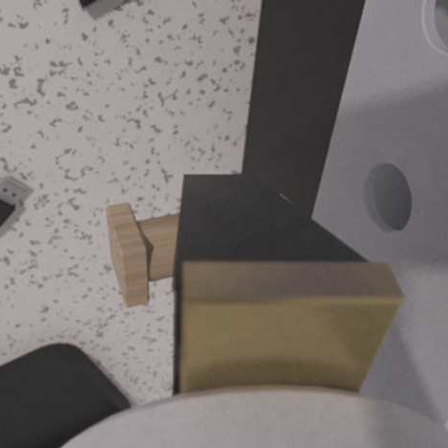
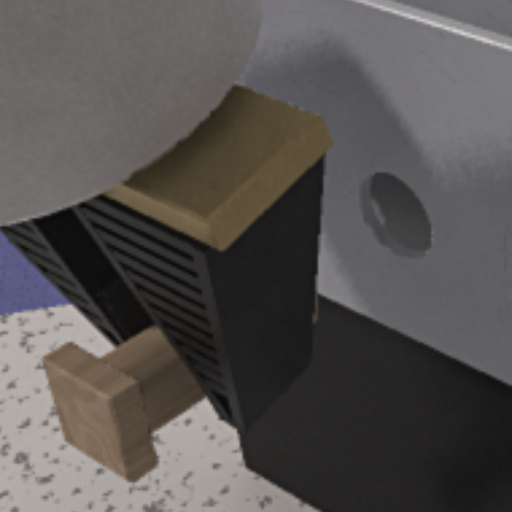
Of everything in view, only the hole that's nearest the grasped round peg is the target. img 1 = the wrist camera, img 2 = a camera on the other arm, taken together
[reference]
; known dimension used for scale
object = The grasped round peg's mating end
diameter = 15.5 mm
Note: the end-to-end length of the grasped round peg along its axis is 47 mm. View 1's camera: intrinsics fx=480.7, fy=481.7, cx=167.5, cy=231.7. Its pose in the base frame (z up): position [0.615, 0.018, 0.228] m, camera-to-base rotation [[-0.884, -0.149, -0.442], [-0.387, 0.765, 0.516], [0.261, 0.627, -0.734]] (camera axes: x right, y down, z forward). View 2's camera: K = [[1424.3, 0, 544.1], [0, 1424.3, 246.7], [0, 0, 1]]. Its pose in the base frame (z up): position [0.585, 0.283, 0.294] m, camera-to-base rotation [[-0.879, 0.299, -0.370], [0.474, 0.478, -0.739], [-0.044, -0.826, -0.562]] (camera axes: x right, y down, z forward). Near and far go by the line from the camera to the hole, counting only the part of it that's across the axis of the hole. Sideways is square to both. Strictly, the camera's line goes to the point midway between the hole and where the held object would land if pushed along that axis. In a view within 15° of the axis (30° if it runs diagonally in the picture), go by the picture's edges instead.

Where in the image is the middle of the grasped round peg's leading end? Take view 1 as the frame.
(289, 222)
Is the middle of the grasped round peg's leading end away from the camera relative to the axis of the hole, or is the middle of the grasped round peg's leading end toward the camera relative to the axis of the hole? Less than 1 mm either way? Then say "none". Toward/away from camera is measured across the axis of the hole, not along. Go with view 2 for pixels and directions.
toward
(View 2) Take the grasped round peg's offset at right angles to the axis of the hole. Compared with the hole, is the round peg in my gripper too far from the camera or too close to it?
It's too close to the camera.
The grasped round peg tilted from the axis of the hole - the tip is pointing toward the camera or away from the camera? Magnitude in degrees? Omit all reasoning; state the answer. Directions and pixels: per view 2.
0.9 degrees away
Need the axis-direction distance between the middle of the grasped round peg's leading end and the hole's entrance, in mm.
29.0
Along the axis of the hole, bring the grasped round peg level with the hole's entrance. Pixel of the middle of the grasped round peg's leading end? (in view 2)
(401, 217)
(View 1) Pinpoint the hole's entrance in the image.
(385, 198)
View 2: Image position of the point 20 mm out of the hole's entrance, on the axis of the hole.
(322, 263)
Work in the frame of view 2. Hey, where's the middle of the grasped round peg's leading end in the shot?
(295, 288)
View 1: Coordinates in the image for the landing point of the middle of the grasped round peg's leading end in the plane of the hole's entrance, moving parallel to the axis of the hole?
(384, 204)
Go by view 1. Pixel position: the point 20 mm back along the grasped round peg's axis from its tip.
(219, 236)
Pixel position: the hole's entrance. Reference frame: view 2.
(394, 216)
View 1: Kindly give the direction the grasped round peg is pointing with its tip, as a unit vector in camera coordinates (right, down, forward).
[0.96, -0.19, 0.21]
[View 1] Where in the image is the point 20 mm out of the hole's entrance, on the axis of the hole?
(320, 209)
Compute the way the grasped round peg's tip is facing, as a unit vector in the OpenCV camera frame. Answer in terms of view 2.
[0.62, -0.45, 0.65]
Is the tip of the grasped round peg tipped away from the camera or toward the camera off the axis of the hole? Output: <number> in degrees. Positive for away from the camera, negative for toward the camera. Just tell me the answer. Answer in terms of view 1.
+0.9
